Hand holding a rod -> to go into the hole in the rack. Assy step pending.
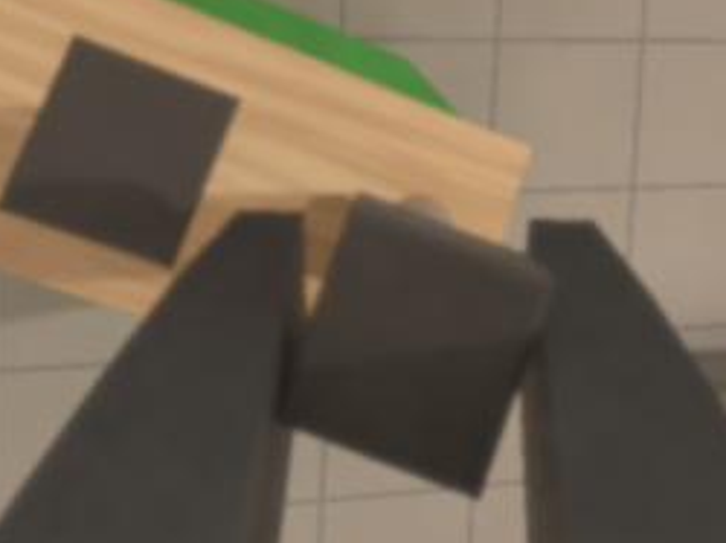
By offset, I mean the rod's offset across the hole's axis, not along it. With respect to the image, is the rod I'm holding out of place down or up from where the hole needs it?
up
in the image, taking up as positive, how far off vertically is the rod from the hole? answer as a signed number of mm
+2.5 mm
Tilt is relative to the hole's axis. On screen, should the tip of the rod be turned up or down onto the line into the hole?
down
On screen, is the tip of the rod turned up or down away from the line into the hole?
up
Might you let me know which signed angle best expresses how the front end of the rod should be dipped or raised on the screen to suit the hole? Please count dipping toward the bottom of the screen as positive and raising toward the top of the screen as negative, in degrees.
+7°
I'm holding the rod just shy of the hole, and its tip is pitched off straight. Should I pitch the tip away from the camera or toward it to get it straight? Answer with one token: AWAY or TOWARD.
TOWARD
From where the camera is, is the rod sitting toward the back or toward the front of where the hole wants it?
back
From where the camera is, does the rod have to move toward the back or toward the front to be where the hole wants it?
front
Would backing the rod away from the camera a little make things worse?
Yes
